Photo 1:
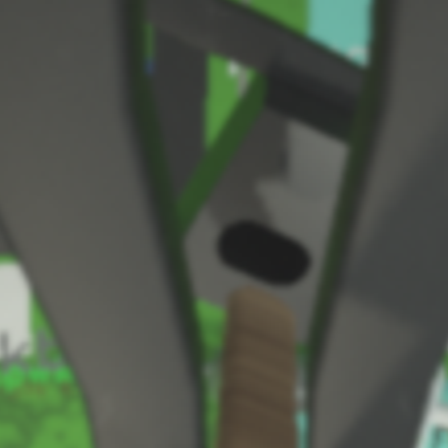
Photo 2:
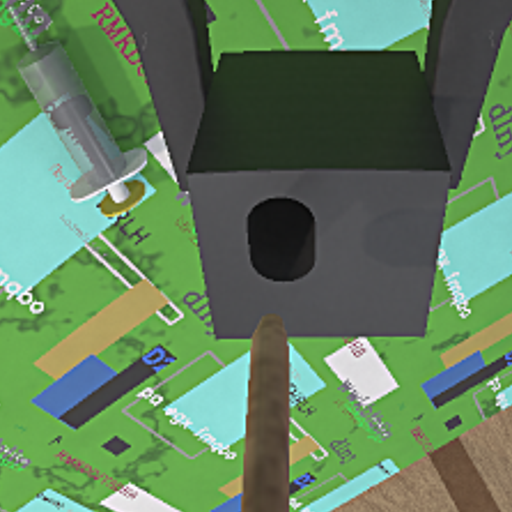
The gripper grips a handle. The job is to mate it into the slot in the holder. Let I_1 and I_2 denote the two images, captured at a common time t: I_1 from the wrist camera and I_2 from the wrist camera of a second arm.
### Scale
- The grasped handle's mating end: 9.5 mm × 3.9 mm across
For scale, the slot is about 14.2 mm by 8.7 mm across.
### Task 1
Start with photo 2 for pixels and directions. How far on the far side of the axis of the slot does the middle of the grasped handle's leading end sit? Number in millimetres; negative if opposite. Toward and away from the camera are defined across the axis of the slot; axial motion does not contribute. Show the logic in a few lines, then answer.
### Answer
Photo 2: leading end at [272, 331], slot at [281, 241]
Photo 1: leading end at [260, 298], slot at [263, 254]
Let g be the gap along the axis, d the offset away from photo 2's camera, and s the offset to the right in photo 2
s ≈ -0.5 mm
In photo 2 it looks 10.1 mm out along the axis: 0.63 g + 0.77 d = 10.1
In photo 1 it looks -0.2 mm across the axis (right is positive): 0.85 d + 0.53 s = -0.2
Solving: g = 15.9 mm, d = 0.1 mm
=> 0.1
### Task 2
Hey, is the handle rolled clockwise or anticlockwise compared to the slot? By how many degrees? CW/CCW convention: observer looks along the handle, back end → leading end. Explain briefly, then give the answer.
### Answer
Across its leading end, its midline runs from [262, 331] to [283, 331]
Matched to the slot, that would run from [262, 331] to [283, 331]
So it's rolled about 0°
=> 0°
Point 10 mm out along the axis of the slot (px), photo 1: [262, 279]
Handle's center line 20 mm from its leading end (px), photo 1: [259, 361]
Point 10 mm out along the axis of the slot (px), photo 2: [278, 295]
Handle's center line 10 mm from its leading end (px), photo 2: [269, 402]
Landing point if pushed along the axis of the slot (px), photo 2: [277, 242]
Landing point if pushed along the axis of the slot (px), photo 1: [262, 256]
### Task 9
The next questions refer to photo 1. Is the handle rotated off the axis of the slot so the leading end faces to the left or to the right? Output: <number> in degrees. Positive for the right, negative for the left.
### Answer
0
